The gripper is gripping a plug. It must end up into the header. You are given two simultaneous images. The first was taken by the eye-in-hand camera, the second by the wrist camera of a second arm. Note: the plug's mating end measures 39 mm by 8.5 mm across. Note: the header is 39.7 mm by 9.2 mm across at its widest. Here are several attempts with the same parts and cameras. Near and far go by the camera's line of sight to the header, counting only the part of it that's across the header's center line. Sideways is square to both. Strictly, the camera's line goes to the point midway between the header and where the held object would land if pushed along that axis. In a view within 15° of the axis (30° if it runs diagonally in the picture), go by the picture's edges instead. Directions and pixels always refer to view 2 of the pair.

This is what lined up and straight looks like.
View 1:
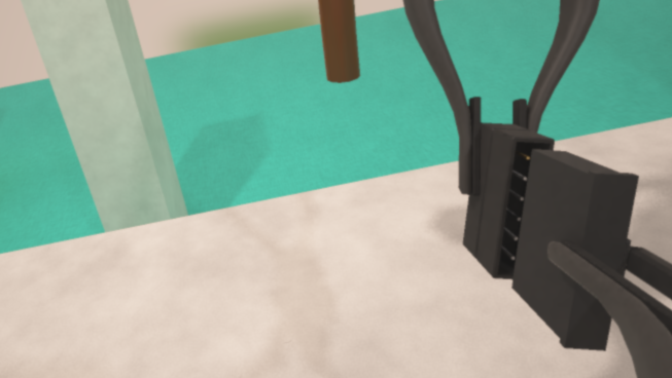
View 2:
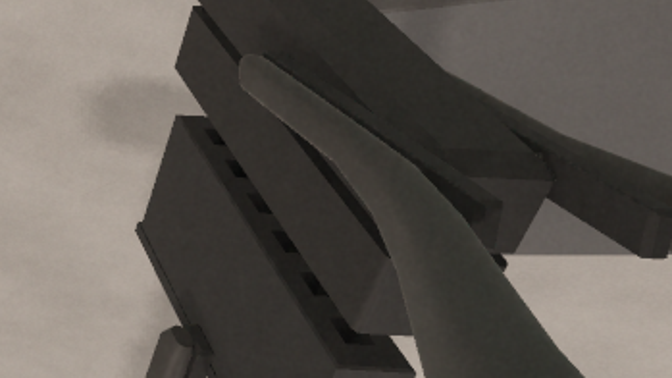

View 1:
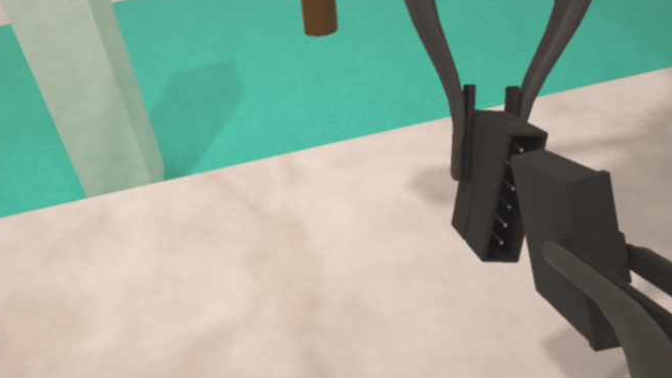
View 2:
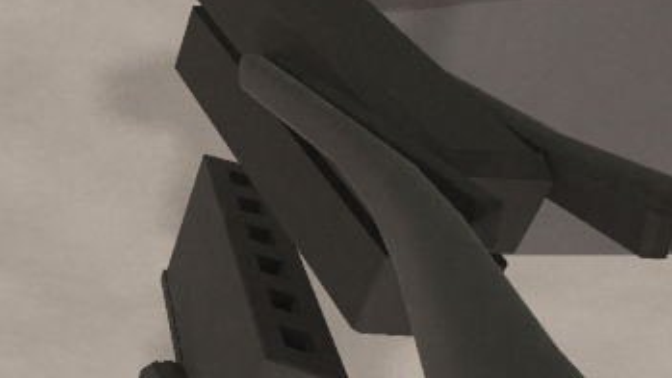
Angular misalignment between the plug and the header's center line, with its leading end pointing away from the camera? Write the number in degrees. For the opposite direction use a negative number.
8
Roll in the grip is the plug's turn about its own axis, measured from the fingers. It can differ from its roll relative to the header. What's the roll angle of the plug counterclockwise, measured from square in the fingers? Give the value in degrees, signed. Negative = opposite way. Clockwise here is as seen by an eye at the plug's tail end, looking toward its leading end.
18
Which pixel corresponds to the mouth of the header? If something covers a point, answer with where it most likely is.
[294, 180]
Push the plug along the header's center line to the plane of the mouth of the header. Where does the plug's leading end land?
[294, 180]
